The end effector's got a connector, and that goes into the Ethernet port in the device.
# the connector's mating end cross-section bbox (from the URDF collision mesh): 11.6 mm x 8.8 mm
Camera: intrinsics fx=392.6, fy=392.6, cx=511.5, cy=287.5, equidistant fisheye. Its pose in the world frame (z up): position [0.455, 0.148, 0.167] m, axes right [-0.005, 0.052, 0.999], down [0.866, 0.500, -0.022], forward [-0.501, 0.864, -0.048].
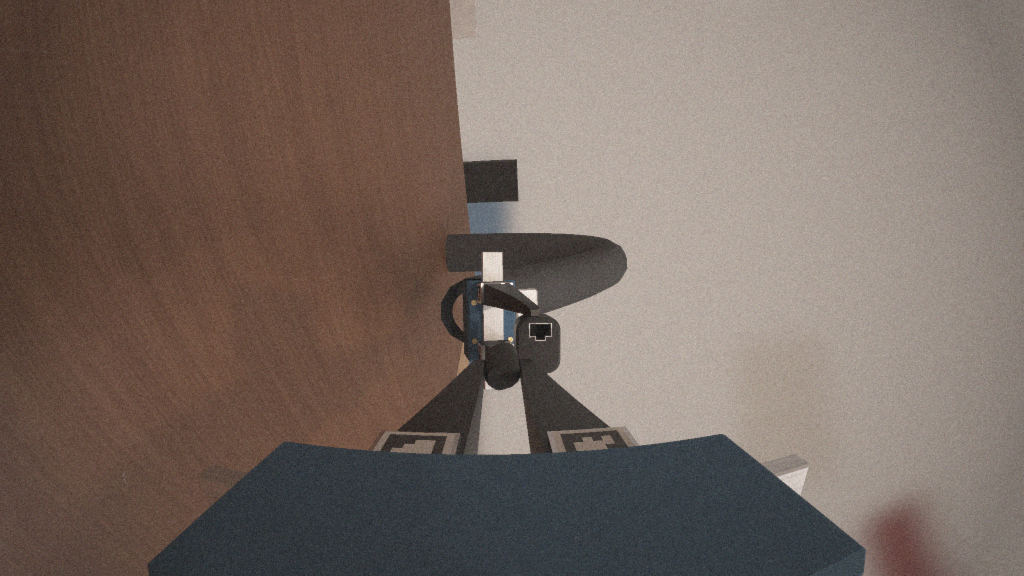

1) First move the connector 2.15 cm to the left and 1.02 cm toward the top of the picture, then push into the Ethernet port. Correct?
No. That move goes the wrong way. Swing the connector's rear end 2.7° toward the top of the picture, pivoting on its tip. Twist it 16.9° clockwise, as seen from its rear end. Move the connector 2.15 cm to the right and 1.02 cm toward the top of the picture. Then push it straight in.

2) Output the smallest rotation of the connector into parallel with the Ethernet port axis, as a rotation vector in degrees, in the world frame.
[-1, -1, -3]

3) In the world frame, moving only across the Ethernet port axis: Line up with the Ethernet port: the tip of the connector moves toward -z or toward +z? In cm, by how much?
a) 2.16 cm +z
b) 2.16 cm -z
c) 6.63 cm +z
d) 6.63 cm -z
a

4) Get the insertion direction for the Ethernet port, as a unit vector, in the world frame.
[-0.52, 0.85, -0.10]

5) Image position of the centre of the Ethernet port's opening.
[540, 330]

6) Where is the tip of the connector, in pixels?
[501, 348]

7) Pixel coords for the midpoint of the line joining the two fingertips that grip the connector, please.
[502, 364]

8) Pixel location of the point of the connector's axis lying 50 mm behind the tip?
[502, 375]

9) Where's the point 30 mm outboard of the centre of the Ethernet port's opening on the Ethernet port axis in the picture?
[548, 338]

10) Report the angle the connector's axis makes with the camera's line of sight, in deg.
13.0°

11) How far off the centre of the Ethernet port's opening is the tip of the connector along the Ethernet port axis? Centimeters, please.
Unclear from nearly end-on: probably 0.00 to 1.40 cm. A side view would help.

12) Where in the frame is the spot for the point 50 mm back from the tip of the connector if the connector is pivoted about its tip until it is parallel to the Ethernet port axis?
[505, 369]

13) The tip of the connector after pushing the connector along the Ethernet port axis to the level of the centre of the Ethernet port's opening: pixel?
[501, 348]
